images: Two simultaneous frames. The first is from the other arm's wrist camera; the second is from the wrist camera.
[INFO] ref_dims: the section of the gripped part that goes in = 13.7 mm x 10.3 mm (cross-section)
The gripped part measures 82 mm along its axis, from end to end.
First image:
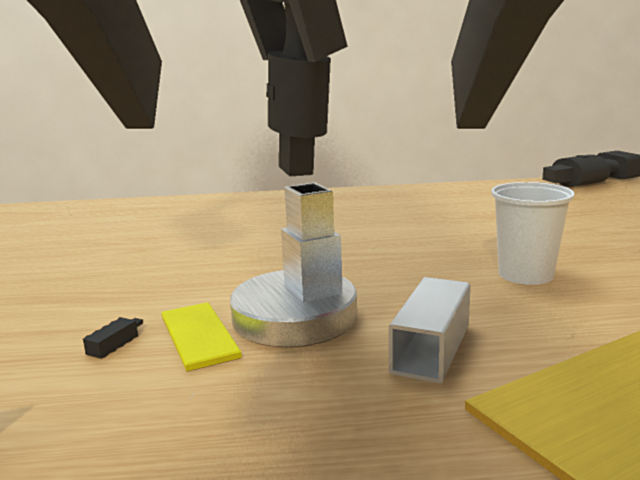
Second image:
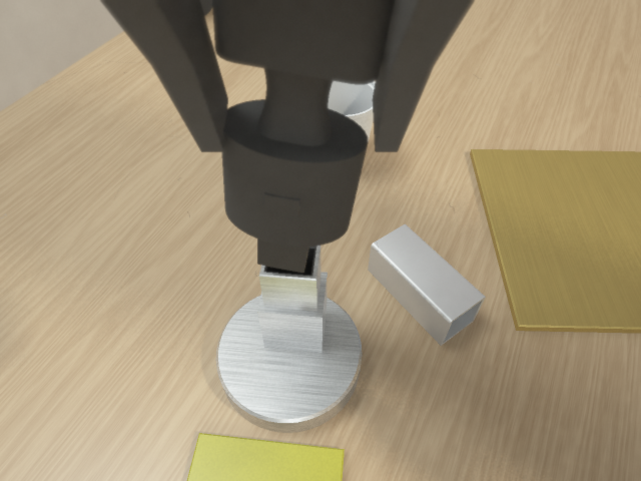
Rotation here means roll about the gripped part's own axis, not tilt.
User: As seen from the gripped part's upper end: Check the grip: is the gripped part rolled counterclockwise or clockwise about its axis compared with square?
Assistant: clockwise
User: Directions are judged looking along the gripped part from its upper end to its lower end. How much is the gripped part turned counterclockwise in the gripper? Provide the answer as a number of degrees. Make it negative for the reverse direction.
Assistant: -8.3
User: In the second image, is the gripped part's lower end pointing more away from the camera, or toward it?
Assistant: away
